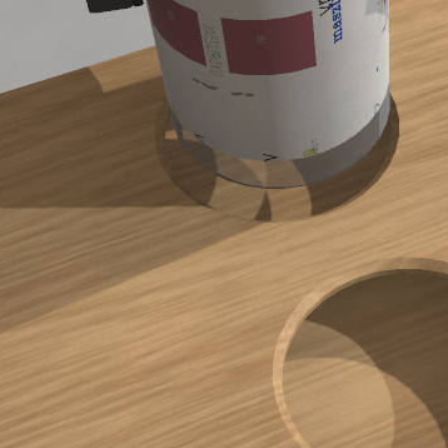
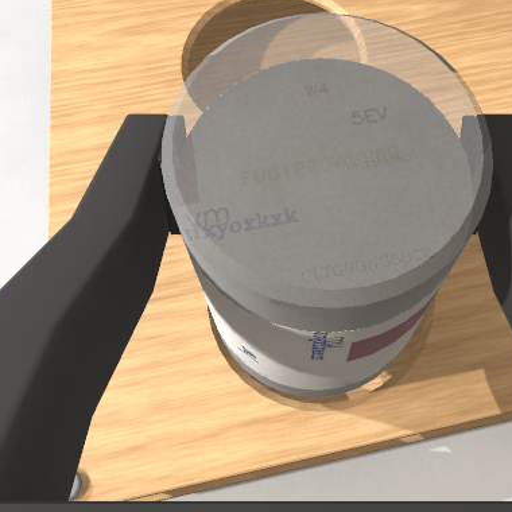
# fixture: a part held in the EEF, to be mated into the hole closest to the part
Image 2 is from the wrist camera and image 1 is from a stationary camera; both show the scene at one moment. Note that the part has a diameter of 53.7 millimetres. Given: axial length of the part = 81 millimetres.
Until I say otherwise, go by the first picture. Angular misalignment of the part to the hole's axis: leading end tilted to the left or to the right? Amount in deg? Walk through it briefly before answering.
Leading end at (281, 108)
30 mm back along its center line: (271, 20)
If it were straight, that would be at (275, 20)
The difference has a component of 3.8 px to the left
At about 4.38 px/mm, that's 3.8 / 4.38 = 0.9 mm
Its back end leans asin(0.9 / 30) = 2° that way, so its leading end points to the right
So: Right, 2°
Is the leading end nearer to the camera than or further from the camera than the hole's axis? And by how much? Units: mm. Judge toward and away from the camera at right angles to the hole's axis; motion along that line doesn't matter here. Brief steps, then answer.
The first picture: leading end at (281, 108), hole at (277, 125)
The second picture: leading end at (315, 287), hole at (321, 287)
Let g be the gap along the axis, d the offset away from the first picture's camera, and s the offset to the right in the first picture
s ≈ 1.4 mm
In the first picture it looks 4.2 mm out along the axis: 0.66 g + 0.75 d = 4.2
In the second picture it looks 0.0 mm out along the axis: 0.29 g - 0.95 d + 0.11 s = 0.0
Solving: g = 4.6 mm, d = 1.6 mm
So: Further, 1.6 mm
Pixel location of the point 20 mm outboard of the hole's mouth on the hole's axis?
(273, 69)
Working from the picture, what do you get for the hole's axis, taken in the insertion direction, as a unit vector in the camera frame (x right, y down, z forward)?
[-0.01, 0.56, 0.83]
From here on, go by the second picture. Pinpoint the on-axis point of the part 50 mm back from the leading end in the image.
(321, 212)
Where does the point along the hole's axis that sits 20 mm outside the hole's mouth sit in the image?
(321, 262)
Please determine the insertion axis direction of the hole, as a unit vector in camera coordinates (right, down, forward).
[-0.01, 0.54, 0.84]
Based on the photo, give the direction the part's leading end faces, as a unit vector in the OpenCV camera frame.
[-0.04, 0.54, 0.84]
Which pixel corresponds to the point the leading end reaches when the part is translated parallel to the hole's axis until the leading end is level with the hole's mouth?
(315, 292)
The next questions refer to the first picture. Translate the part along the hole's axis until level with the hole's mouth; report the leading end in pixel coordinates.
(282, 120)
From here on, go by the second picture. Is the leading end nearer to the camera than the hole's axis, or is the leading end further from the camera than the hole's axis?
Nearer
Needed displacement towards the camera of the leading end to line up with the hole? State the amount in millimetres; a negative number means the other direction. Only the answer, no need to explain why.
-1.4
